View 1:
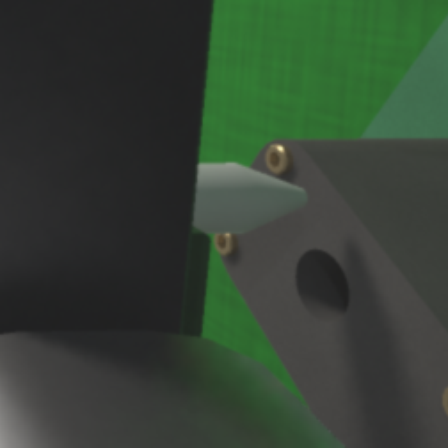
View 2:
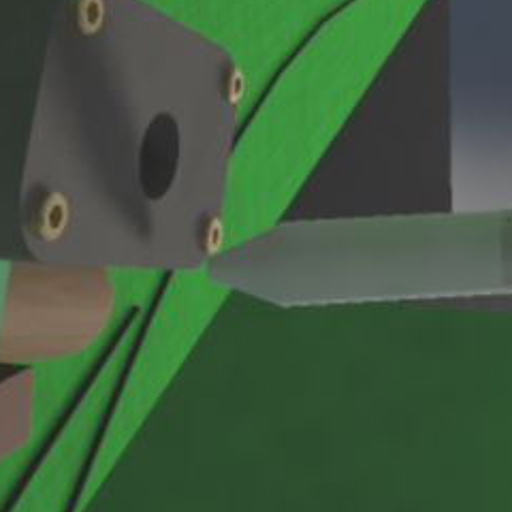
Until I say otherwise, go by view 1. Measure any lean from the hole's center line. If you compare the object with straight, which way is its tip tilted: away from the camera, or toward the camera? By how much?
Toward the camera, 10 degrees

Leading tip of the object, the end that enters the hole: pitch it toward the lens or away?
Away

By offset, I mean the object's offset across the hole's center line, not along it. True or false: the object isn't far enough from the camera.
True

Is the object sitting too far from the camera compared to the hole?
No

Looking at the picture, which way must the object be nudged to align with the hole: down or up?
Down

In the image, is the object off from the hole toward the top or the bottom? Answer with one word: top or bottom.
top
